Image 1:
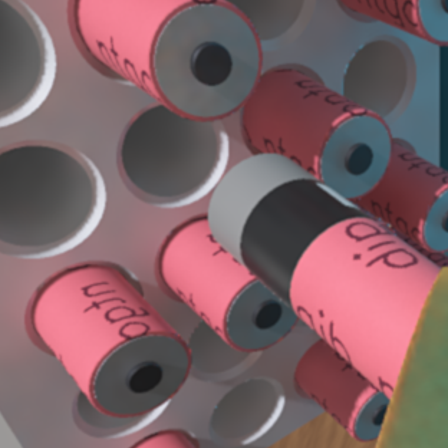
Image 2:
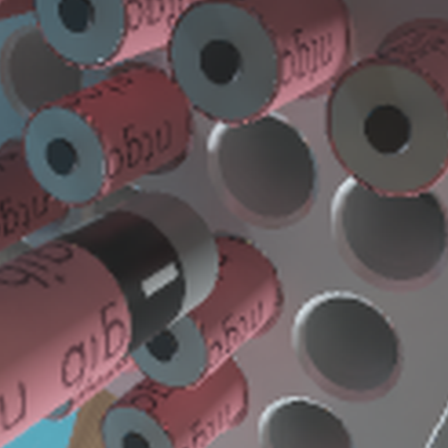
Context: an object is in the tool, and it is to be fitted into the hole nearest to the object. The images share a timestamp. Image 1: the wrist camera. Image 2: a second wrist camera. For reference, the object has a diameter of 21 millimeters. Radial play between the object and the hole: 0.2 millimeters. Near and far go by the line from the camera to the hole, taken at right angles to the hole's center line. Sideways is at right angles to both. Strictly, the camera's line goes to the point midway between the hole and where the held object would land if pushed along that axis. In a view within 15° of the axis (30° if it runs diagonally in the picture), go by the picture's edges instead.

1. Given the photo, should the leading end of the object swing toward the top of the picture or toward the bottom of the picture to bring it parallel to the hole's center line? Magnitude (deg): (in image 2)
up, 2°

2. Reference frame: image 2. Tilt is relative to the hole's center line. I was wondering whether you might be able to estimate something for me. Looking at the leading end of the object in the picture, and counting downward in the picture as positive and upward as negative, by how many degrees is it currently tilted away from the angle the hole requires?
+2°

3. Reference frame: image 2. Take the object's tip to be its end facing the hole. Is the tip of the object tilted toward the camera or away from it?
away

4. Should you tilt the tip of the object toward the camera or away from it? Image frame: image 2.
toward

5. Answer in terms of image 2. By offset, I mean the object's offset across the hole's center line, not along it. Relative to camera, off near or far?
Far

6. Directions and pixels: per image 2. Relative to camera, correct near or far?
Near

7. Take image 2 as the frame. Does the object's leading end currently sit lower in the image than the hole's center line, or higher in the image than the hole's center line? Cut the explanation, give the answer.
lower

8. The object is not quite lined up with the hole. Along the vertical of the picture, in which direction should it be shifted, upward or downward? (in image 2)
Upward
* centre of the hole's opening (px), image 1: (175, 154)
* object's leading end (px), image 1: (258, 204)
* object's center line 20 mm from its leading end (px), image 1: (321, 255)
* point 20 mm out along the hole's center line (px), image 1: (222, 190)
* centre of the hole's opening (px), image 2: (261, 169)
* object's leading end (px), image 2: (165, 250)
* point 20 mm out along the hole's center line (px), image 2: (213, 202)
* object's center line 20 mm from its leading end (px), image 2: (96, 293)
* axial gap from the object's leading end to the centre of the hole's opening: 35.2 mm
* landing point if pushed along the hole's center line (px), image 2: (257, 186)
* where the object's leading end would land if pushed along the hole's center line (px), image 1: (170, 138)
